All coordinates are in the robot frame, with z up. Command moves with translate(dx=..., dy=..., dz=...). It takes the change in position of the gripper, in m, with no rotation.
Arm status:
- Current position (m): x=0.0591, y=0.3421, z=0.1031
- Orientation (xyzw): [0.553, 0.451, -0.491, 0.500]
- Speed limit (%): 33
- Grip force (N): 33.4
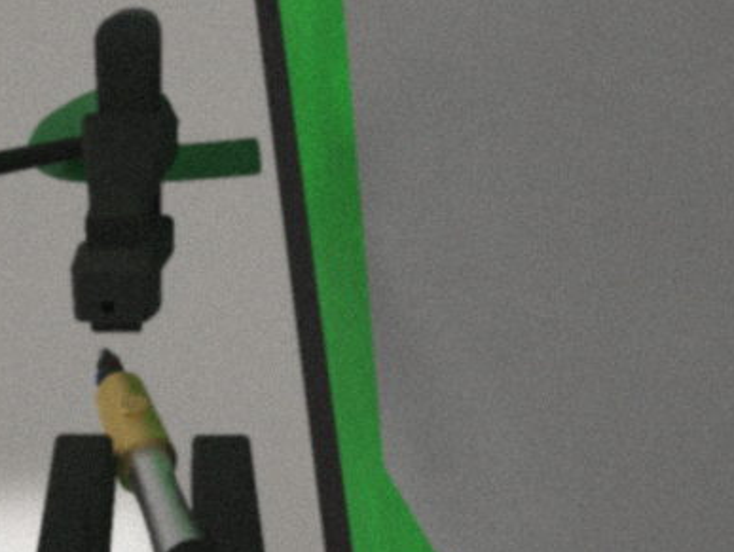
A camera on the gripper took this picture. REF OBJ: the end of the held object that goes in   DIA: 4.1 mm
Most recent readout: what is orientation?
[0.553, 0.451, -0.491, 0.500]
